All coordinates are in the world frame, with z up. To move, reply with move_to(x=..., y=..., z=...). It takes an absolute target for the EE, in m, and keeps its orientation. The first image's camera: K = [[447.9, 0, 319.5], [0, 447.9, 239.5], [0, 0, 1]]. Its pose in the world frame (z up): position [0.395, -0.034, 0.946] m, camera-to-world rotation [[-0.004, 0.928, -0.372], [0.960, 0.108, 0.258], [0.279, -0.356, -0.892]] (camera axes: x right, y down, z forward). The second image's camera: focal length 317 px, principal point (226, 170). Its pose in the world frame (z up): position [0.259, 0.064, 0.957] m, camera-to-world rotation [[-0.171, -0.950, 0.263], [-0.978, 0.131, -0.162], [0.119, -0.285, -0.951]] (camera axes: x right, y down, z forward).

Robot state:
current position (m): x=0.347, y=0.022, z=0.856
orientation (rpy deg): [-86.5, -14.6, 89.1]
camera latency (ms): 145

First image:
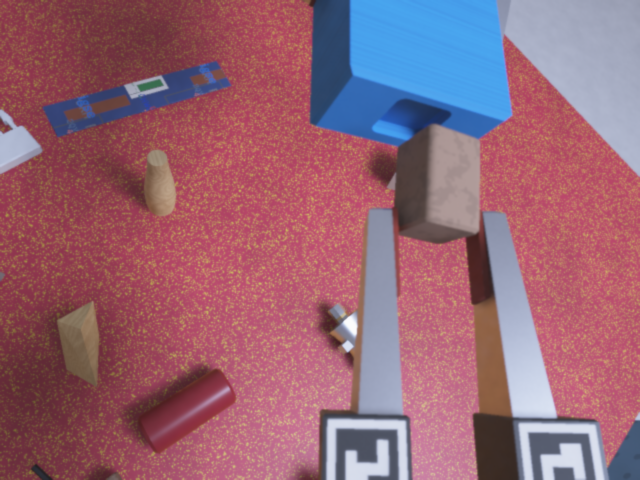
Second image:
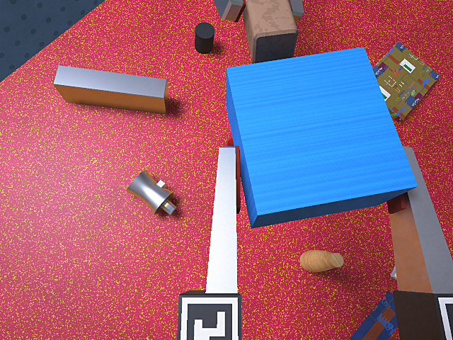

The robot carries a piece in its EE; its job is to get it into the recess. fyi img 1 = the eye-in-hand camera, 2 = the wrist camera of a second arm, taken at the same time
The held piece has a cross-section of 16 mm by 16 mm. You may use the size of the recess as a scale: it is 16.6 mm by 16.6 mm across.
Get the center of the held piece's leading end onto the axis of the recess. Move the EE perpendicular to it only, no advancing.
move_to(x=0.347, y=0.017, z=0.851)
